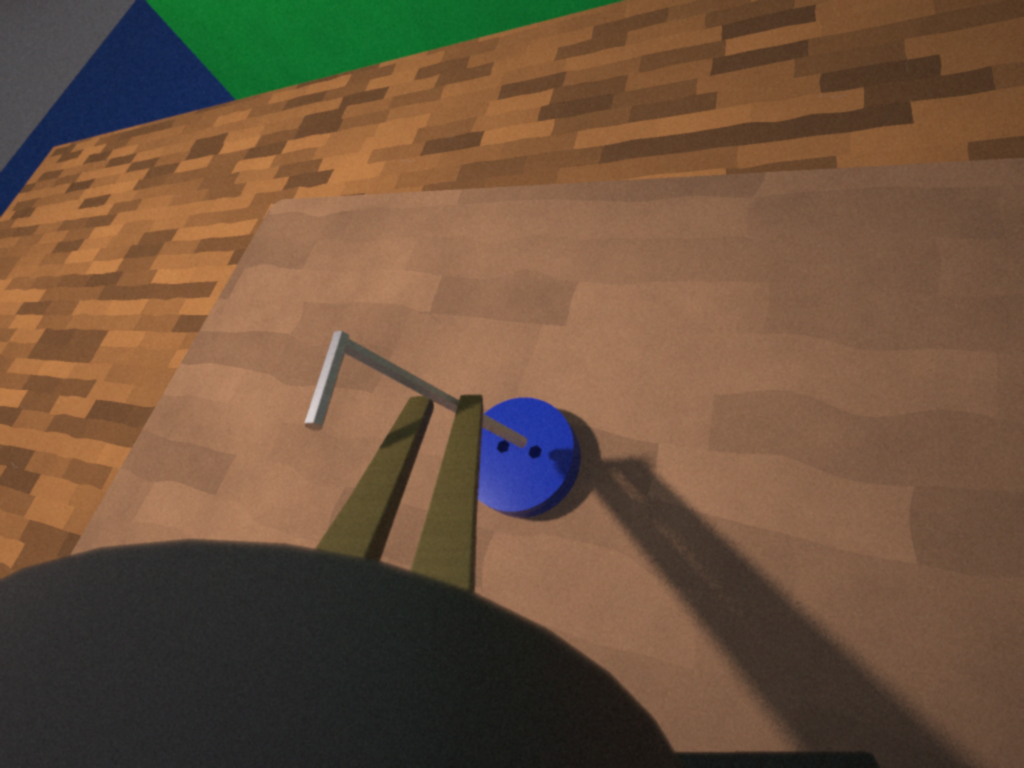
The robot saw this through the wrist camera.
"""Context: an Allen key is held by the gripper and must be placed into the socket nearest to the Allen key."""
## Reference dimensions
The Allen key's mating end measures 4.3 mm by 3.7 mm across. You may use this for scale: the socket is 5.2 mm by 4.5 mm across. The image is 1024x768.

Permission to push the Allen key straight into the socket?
Not yet. Tilt the Allen key's back end 22.5° right and 6.8° down in the image, pivoting on its tip. Twist it 16.6° clockwise, as seen from its back end. Then slide it straight in.

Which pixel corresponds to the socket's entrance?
[535, 452]

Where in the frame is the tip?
[523, 442]

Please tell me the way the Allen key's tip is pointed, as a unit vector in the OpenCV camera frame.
[0.69, 0.43, 0.58]

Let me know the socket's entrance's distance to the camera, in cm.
18.3 cm

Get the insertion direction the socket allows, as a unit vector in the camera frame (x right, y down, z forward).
[0.36, 0.43, 0.83]

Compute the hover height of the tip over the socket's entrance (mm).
10.8 mm

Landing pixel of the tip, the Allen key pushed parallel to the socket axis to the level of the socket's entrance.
[533, 453]
